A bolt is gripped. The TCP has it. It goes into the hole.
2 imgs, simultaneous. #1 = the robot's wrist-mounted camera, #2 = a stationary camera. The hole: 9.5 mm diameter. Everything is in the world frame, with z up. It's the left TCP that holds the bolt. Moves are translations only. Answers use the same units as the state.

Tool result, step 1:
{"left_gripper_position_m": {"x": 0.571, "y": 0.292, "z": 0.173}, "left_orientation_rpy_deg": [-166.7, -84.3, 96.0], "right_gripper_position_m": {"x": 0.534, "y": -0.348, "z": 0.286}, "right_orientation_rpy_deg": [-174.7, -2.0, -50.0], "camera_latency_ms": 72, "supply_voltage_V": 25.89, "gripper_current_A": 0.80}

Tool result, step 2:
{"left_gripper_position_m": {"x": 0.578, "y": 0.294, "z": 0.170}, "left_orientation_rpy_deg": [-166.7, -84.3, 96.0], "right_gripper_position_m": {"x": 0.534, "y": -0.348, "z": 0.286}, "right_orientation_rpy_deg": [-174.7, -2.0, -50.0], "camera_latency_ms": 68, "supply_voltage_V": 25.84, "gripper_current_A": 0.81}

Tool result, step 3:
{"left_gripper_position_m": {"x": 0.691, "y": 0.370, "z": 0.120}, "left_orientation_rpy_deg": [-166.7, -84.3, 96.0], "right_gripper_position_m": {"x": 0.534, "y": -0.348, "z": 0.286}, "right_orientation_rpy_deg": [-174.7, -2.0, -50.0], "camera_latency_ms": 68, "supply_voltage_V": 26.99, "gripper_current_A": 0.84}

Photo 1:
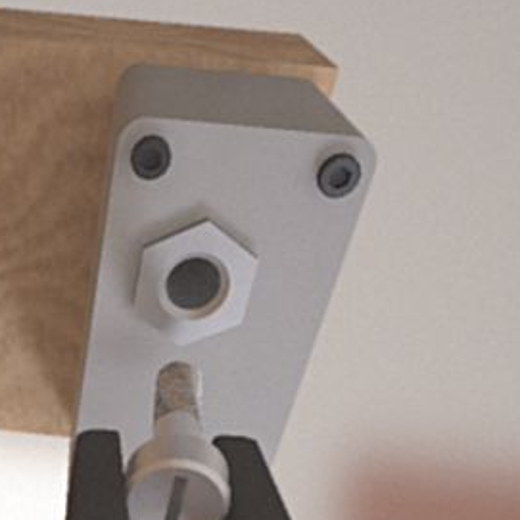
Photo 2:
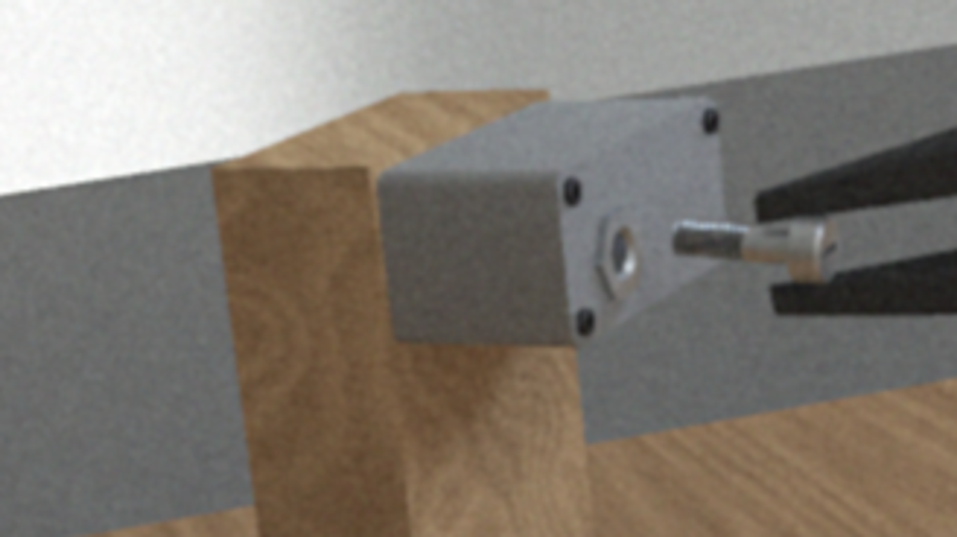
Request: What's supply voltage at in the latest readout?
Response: 26.99 V
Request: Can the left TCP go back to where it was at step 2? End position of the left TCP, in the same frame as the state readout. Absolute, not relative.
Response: {"x": 0.578, "y": 0.294, "z": 0.170}
